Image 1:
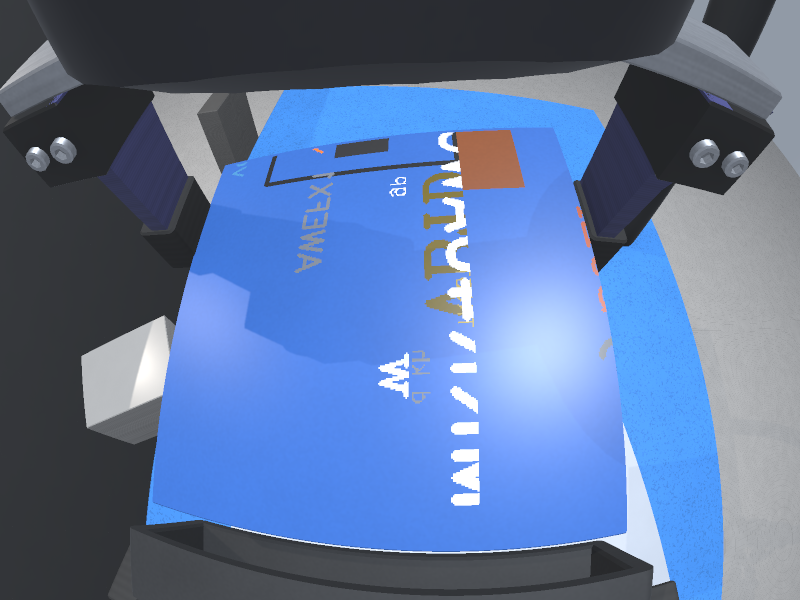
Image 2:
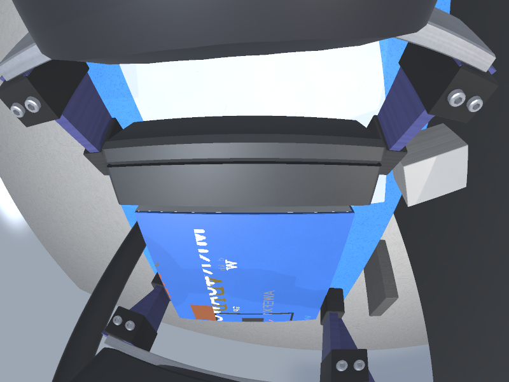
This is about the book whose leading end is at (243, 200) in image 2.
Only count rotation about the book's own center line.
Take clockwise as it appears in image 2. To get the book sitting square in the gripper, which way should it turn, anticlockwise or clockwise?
Clockwise

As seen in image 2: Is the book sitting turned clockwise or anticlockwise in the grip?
Anticlockwise

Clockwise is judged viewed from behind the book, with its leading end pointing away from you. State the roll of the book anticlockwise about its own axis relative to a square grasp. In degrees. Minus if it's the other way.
-10

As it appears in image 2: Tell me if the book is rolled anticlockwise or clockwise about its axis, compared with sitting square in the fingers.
Anticlockwise
